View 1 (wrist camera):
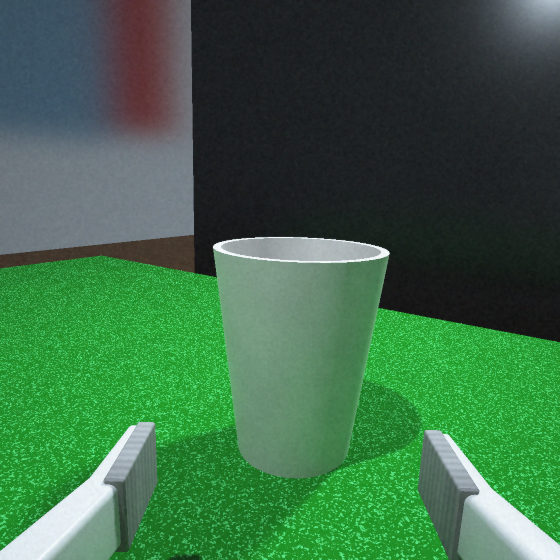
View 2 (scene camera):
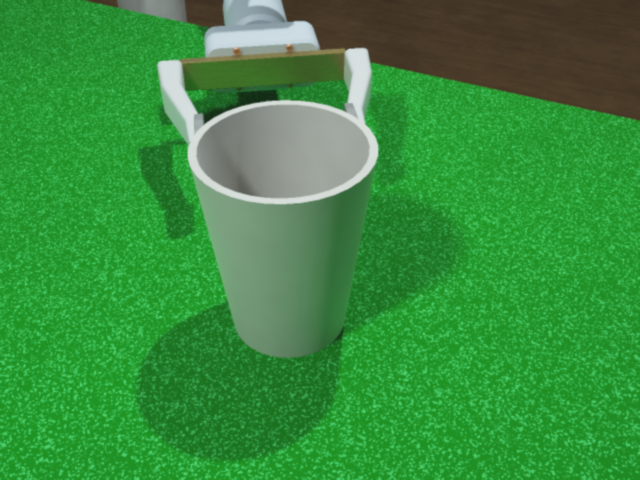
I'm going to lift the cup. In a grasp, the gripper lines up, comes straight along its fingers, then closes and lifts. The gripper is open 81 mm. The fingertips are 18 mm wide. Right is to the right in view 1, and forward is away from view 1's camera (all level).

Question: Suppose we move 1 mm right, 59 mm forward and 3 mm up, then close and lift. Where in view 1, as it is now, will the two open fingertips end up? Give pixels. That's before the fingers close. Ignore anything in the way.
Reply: (197, 365) and (381, 371)

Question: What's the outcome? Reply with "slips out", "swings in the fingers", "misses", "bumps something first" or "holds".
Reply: slips out
